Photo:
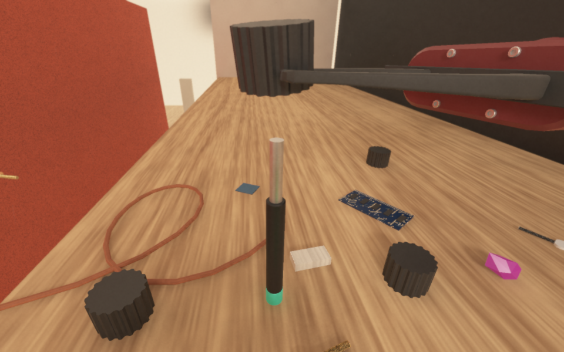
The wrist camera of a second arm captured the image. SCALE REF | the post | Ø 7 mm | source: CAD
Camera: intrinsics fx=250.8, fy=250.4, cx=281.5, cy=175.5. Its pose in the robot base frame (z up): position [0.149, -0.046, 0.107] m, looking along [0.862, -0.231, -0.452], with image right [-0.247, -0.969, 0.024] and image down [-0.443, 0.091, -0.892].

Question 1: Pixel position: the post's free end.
(276, 139)
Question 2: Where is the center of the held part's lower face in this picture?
(276, 85)
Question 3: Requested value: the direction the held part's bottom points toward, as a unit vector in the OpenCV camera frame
[0.05, 0.82, 0.57]
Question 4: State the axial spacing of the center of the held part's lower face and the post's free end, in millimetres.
25 mm
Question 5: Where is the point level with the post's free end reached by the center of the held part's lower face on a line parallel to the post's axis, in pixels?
(275, 140)
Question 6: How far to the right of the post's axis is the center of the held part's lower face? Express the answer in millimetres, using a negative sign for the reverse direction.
-1
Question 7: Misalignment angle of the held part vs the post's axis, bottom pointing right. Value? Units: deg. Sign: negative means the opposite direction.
4.6
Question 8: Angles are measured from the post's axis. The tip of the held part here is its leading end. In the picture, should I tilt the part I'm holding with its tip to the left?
Yes
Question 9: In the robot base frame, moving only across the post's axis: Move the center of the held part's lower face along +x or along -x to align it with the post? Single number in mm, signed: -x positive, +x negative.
-1
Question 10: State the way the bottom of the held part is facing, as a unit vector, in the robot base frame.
[0.12, -0.11, -0.99]
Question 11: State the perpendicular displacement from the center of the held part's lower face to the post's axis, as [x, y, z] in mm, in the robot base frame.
[1.0, -0.9, 0.0]
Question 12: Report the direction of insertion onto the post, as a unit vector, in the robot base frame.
[0.00, 0.00, -1.00]
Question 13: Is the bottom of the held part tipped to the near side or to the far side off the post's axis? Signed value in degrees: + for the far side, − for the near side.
8.2
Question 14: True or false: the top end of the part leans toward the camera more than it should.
True
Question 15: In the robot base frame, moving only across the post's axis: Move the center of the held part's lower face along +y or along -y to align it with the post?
-y
